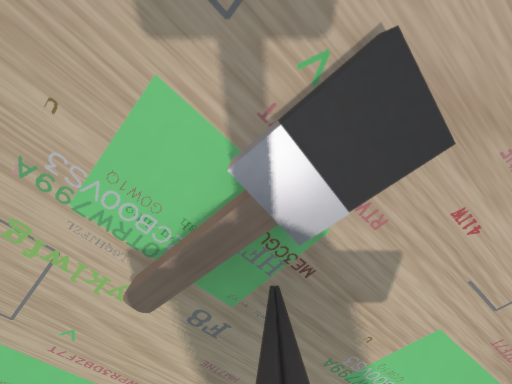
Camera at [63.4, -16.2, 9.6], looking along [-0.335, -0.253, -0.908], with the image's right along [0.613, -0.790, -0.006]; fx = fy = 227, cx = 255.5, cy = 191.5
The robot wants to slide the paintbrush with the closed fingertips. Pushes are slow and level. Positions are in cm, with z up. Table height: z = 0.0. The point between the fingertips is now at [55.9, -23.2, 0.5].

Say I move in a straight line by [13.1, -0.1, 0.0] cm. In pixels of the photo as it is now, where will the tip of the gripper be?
[509, 85]

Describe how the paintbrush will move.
It slides along with almost no turn.

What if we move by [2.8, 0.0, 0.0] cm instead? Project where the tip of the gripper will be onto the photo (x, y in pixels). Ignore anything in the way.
[308, 259]
